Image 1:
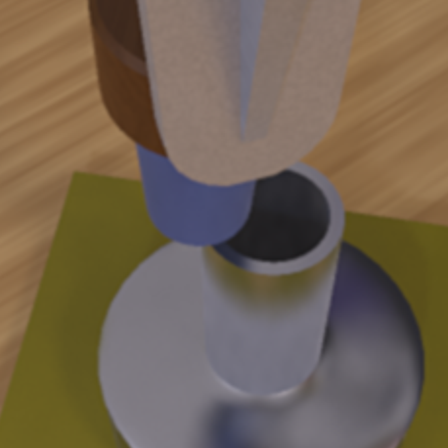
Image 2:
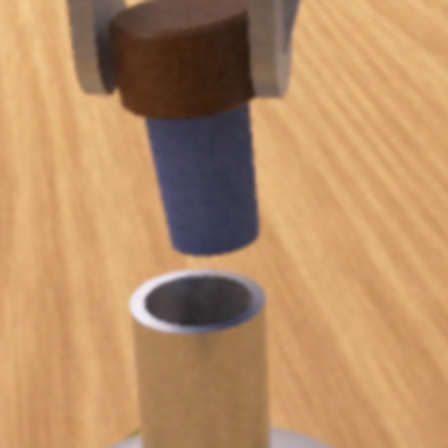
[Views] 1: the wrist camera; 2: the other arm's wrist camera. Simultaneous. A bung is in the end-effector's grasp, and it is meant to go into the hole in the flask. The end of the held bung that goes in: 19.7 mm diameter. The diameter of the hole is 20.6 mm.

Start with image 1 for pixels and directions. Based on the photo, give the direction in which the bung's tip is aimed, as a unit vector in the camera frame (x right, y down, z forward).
[-0.06, 0.34, 0.94]
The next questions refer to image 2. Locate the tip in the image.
(215, 236)
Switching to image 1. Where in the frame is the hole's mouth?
(272, 213)
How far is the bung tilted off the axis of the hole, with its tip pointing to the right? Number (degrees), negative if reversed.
-1.9
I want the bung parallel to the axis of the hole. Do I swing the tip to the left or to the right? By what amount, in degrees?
Right, 1.9 degrees
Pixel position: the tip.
(198, 200)
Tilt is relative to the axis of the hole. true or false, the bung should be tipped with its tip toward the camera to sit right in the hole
true
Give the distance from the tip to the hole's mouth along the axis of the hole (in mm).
6.9 mm
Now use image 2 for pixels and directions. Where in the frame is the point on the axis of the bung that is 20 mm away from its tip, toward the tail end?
(201, 140)
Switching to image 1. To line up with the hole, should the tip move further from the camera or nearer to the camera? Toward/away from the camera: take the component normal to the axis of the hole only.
Further
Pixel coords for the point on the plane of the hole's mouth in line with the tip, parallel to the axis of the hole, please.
(199, 225)
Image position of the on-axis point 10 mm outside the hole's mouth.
(274, 176)
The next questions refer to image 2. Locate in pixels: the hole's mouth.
(197, 299)
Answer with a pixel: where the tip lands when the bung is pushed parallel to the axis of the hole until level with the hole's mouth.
(217, 268)
